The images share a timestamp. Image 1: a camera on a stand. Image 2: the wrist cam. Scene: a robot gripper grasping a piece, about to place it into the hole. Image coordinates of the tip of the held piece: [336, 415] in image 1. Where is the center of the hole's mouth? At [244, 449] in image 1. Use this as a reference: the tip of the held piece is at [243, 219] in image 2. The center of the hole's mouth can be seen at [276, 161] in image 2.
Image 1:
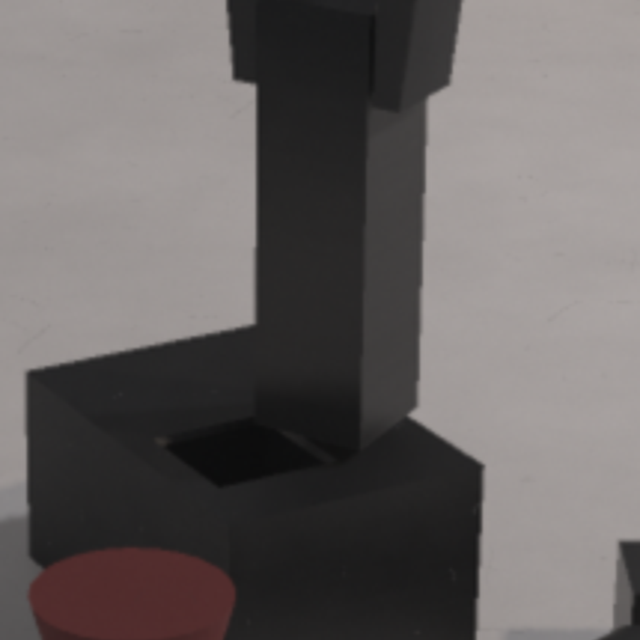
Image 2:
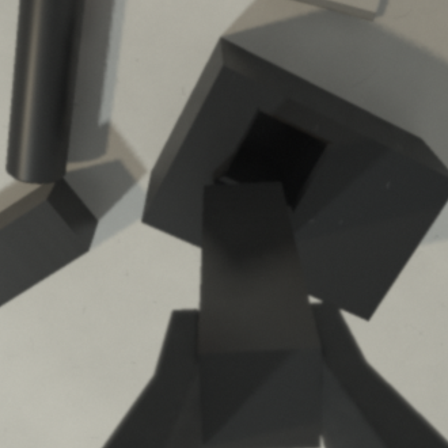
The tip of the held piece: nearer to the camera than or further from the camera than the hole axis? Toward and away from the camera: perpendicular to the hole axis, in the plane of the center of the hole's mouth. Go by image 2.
Further
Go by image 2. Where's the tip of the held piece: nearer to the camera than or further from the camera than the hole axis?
Further
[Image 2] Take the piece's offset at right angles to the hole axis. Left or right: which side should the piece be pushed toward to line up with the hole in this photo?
right
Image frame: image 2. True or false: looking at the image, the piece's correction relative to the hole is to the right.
True
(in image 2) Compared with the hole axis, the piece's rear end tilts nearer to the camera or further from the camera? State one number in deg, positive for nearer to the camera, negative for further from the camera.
+2
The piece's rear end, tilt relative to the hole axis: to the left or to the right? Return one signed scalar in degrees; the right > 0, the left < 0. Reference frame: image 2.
0
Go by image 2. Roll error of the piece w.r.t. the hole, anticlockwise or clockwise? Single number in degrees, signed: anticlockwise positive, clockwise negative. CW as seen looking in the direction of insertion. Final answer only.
+29
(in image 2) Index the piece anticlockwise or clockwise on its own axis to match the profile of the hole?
Clockwise
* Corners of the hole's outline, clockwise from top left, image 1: [160, 439], [266, 416], [328, 459], [221, 484]
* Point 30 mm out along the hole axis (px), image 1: [246, 271]
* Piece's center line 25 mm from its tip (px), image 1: [339, 270]
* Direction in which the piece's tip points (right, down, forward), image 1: [-0.02, 0.89, 0.45]
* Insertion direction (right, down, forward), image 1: [-0.03, 0.90, 0.43]
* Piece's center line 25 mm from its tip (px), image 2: [247, 266]
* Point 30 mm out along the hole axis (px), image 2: [289, 213]
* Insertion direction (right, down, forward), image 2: [-0.05, -0.34, 0.94]
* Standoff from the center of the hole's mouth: 2.8 mm
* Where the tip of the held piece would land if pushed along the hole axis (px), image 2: [242, 214]
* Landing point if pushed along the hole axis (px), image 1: [336, 431]
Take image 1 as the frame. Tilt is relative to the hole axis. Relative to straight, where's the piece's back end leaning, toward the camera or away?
It's leaning toward the camera.
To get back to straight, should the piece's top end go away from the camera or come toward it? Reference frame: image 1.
Away
